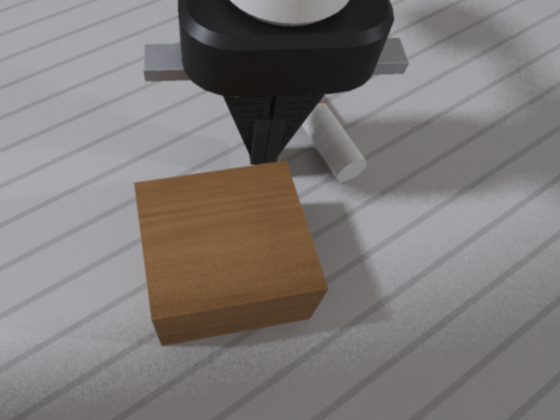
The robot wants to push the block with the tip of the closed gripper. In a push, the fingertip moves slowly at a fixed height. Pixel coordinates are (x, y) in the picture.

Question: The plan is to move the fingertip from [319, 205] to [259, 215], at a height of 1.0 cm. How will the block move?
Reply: It slides, and turns counterclockwise by about 15° (seen from above).
